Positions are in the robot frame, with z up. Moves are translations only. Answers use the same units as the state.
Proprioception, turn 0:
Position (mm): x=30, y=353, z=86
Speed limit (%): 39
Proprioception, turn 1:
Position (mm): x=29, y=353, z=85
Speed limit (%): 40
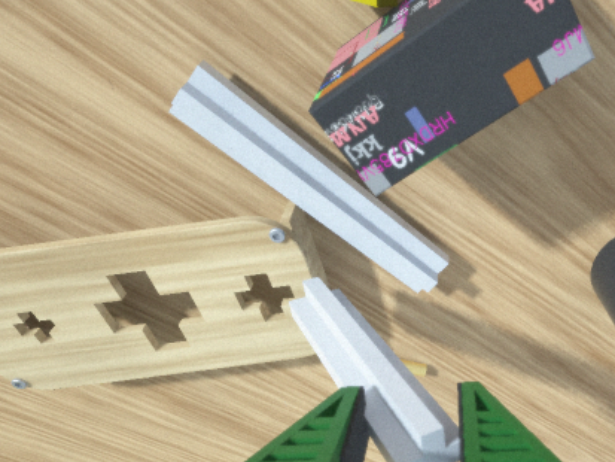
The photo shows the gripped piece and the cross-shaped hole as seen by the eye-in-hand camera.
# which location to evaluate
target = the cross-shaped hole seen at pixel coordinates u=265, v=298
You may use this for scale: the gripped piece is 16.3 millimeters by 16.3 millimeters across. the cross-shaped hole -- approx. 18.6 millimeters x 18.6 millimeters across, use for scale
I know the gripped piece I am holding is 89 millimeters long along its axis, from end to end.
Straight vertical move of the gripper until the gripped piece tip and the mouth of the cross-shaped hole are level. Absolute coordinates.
x=29, y=353, z=79
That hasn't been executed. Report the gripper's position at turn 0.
x=30, y=353, z=86
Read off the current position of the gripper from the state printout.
x=29, y=353, z=85
